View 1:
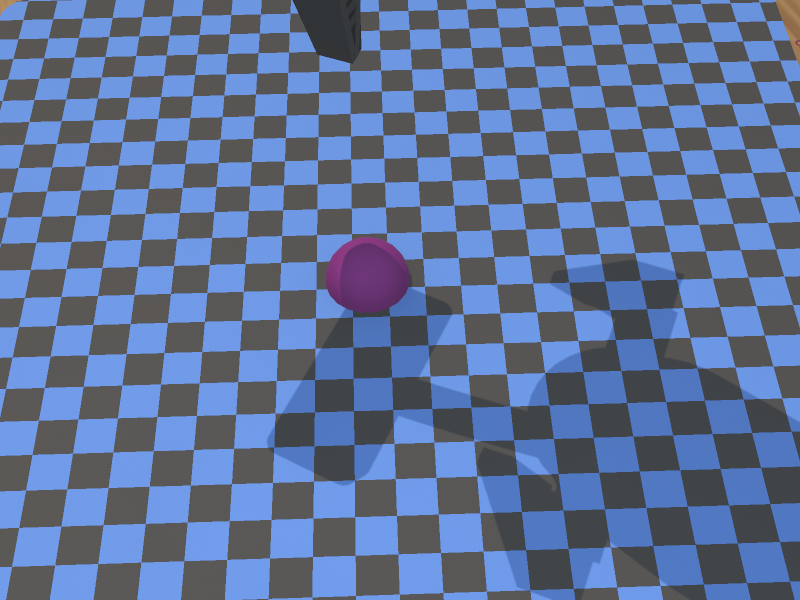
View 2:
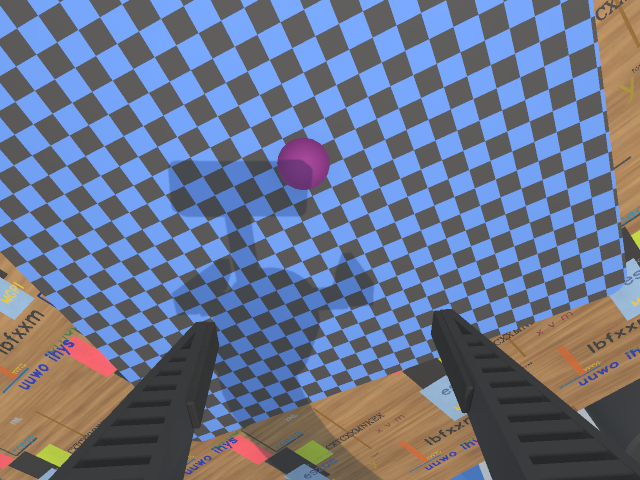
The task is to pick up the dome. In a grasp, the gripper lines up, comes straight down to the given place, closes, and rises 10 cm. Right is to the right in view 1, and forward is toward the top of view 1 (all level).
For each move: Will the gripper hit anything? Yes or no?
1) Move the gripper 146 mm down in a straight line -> Yes
